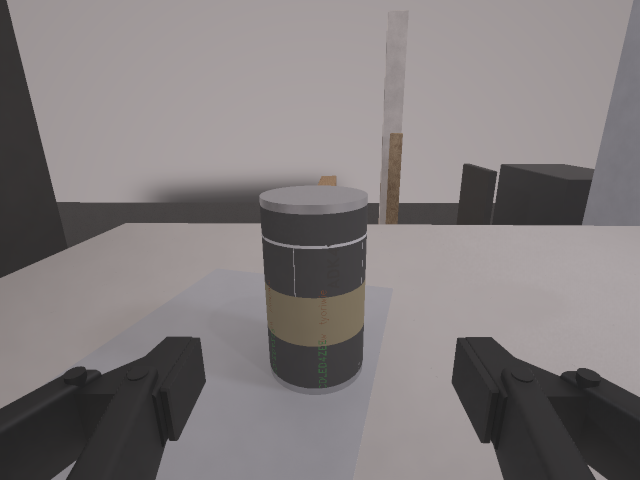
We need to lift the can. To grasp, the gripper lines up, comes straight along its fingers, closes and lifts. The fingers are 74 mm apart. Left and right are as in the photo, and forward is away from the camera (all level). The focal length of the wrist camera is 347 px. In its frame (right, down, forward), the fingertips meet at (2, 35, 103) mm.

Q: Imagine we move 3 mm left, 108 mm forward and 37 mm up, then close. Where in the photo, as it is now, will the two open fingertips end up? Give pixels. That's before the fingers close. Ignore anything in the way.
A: (252, 182) and (384, 181)

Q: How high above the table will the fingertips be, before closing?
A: 132 mm

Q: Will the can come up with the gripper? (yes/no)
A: no
